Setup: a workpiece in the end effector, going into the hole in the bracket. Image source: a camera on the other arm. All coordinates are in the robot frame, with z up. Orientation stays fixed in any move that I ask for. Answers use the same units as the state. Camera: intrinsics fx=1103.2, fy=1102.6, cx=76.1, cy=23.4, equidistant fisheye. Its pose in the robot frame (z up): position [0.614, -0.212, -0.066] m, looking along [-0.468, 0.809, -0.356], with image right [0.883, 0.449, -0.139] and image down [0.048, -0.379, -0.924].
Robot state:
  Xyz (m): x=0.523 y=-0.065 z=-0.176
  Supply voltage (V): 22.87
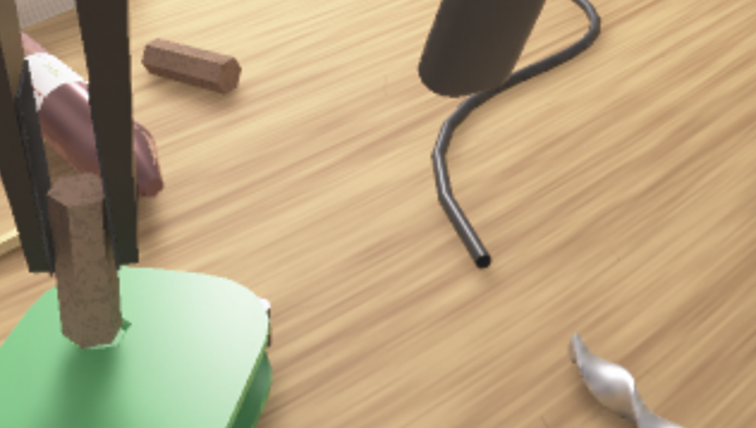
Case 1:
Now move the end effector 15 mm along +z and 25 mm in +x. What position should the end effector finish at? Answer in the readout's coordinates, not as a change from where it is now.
x=0.548 y=-0.065 z=-0.161
